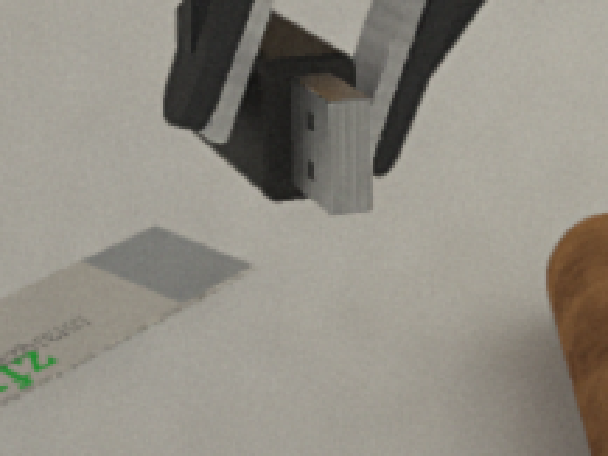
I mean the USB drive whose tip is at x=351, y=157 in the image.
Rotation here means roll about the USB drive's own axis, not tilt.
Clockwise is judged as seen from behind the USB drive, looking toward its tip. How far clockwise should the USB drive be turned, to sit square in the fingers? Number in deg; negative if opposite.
-20
